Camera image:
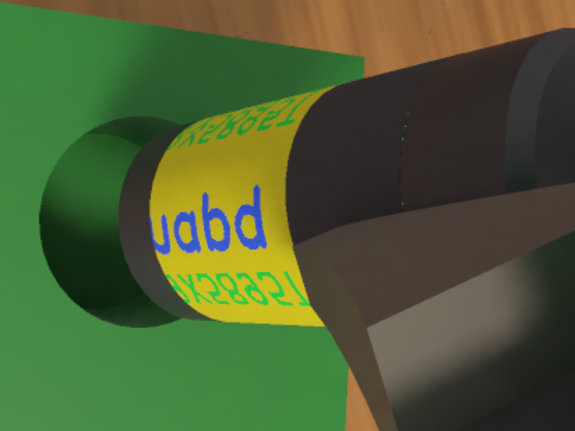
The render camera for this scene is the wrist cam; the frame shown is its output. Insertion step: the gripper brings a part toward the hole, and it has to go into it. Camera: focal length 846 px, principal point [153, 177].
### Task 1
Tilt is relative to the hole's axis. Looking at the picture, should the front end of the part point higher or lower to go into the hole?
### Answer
higher
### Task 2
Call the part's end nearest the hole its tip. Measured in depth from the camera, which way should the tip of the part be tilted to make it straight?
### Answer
Away from the camera
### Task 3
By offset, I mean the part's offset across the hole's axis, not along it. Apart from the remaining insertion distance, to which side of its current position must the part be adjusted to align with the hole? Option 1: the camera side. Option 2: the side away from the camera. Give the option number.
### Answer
1
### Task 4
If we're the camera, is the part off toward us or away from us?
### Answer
away from us
